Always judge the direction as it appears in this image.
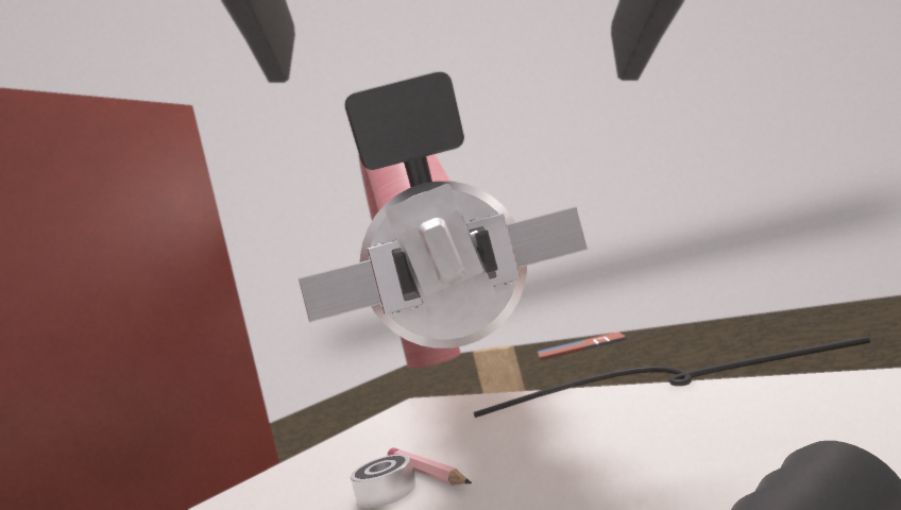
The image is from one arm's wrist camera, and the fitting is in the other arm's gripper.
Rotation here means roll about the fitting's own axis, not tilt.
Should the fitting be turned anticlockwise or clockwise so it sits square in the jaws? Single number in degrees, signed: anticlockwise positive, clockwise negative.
-8

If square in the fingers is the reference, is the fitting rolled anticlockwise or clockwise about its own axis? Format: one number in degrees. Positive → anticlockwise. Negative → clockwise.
8
